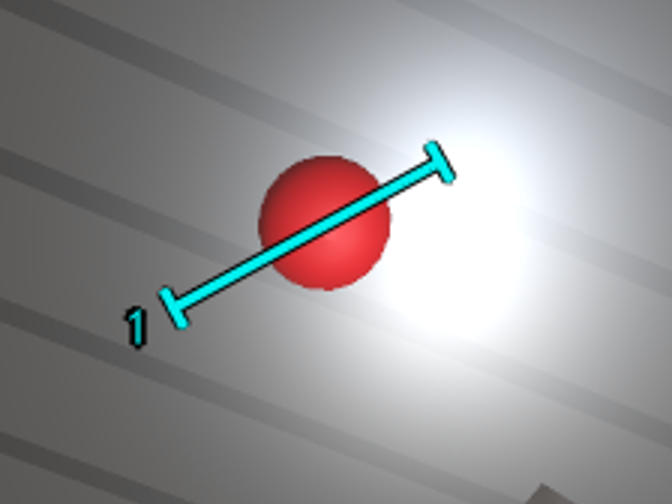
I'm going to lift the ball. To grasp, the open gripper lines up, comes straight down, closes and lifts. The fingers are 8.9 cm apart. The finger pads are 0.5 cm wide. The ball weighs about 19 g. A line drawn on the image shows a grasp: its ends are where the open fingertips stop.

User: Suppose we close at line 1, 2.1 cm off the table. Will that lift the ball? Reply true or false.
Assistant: true
